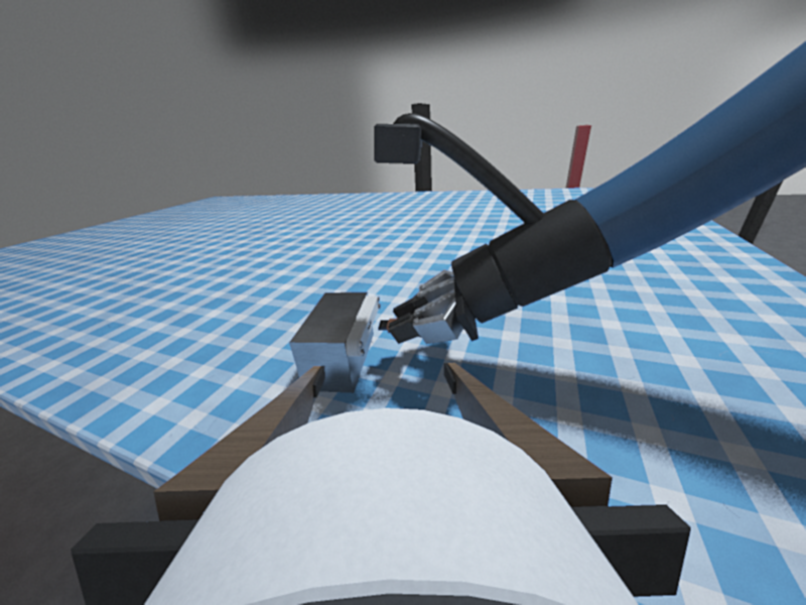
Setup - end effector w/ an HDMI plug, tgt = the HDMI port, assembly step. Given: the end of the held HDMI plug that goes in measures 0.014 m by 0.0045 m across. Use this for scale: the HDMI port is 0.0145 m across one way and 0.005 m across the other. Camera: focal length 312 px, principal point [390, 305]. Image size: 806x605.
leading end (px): [379, 325]
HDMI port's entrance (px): [369, 325]
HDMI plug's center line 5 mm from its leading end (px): [384, 325]
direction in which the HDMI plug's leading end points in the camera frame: [-0.99, 0.02, 0.15]
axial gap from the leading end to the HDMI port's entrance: 9.0 mm
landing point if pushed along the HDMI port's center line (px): [369, 325]
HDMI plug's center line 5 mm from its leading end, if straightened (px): [384, 325]

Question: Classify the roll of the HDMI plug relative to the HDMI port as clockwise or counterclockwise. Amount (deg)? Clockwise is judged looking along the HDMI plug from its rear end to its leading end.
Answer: Unclear from this view: probably between 6 degrees clockwise and 26 degrees counterclockwise. A closer look or another angle would help.

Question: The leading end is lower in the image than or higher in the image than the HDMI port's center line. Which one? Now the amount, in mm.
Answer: lower, 0.3 mm

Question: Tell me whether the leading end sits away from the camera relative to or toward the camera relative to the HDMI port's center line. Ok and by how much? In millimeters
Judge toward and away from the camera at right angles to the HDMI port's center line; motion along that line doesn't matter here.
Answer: Can't tell exactly from this view: probably between 6.0 mm toward and 11.0 mm away. I'd look again from closer, or from another side.
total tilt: 1 degree
